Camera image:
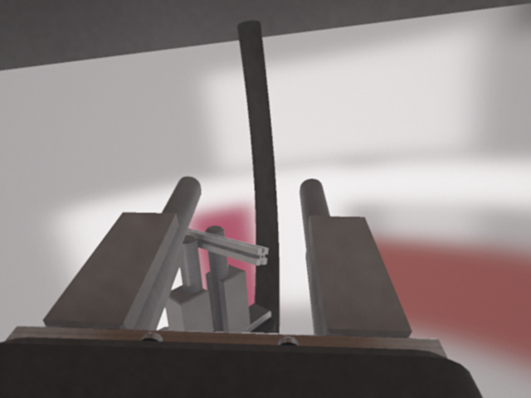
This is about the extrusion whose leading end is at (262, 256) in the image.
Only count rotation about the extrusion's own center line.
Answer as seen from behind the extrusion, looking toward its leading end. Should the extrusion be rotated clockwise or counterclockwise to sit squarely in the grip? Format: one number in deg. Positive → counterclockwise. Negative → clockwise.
-17.8
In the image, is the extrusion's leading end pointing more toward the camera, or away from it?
Toward
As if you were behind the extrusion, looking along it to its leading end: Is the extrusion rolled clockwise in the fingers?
No
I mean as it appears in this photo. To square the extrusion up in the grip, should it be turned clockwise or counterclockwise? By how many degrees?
Counterclockwise, 17.8 deg
